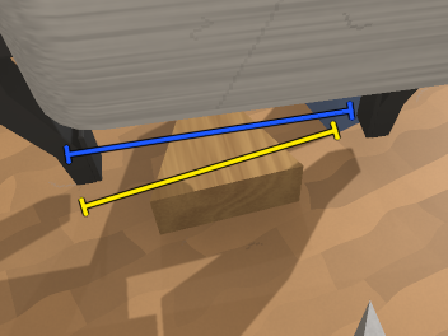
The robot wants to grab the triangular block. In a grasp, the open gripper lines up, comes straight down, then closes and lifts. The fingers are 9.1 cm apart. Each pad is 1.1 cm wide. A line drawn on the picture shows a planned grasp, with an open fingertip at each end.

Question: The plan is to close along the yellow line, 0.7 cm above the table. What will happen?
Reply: It's held firmly, and lifts cleanly.
